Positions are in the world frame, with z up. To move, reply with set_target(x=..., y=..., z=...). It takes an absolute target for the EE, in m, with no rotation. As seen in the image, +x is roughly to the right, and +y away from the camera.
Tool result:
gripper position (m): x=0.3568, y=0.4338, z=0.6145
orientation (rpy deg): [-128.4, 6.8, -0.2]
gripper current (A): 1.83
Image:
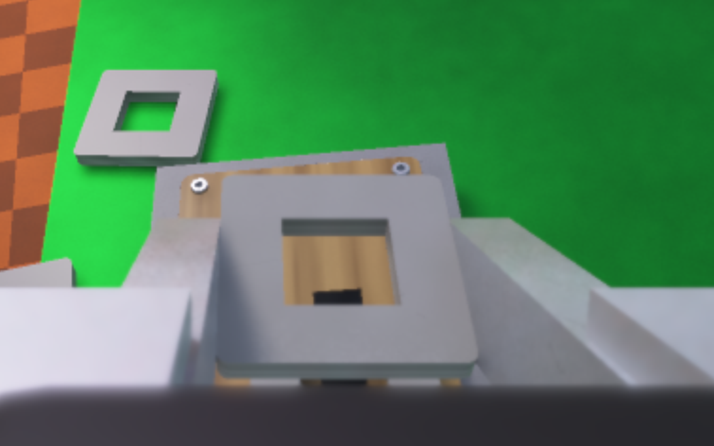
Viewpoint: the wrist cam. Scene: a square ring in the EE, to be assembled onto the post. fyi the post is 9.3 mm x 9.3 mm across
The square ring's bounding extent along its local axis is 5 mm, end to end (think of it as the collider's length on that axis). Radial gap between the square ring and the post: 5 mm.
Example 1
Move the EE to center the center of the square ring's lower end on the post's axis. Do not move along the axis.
set_target(x=0.3568, y=0.4345, z=0.6145)
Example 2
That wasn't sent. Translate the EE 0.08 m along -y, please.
set_target(x=0.3568, y=0.3538, z=0.6145)
